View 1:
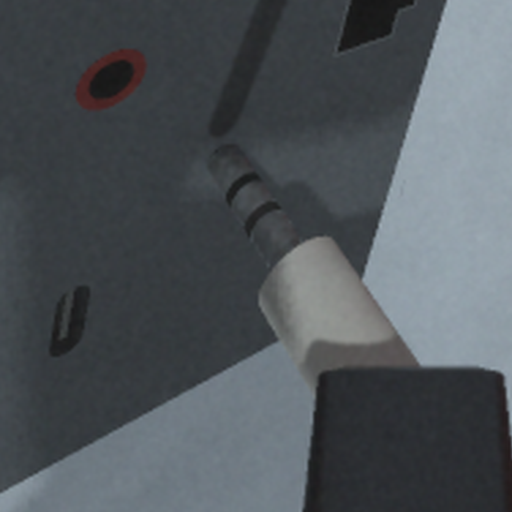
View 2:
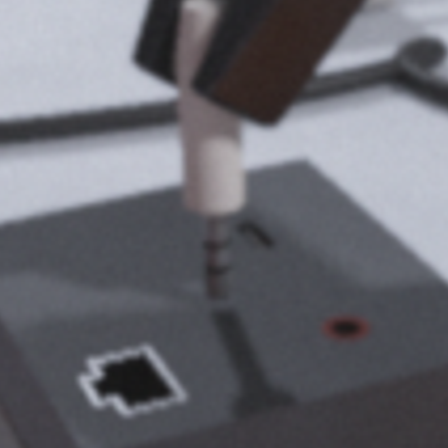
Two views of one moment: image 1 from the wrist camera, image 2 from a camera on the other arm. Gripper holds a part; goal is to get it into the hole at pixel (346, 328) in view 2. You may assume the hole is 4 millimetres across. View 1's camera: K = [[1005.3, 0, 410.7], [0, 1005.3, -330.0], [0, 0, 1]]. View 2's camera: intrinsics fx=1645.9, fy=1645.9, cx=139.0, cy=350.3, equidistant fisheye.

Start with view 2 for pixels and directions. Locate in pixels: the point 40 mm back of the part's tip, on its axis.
(204, 6)

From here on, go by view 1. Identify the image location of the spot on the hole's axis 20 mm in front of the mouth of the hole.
(222, 272)

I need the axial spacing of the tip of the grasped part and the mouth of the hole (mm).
1.3 mm

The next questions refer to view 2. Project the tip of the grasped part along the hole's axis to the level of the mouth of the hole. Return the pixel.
(219, 305)

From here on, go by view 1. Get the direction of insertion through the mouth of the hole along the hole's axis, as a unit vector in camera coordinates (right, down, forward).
[-0.60, -0.40, 0.69]

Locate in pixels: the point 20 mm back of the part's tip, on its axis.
(336, 333)

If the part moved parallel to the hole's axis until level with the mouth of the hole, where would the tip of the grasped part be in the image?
(215, 144)

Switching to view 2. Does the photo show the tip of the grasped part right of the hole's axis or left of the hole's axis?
left

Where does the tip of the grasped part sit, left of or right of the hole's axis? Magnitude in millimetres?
left, 16.3 mm

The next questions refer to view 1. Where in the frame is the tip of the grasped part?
(221, 154)

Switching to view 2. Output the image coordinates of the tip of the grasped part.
(219, 296)

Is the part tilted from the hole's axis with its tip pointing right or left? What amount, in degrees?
0 degrees

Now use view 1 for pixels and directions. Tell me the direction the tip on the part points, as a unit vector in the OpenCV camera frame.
[-0.60, -0.40, 0.69]

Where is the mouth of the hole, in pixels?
(111, 79)

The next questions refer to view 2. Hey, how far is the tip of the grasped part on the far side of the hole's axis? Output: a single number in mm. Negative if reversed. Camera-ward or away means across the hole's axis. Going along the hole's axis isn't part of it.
6.8

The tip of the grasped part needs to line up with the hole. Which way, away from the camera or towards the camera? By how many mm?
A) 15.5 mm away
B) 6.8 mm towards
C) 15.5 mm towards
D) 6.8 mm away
B

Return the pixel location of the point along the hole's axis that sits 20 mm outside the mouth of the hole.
(345, 186)

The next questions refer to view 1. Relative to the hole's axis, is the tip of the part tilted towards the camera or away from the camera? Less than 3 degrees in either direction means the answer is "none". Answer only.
none
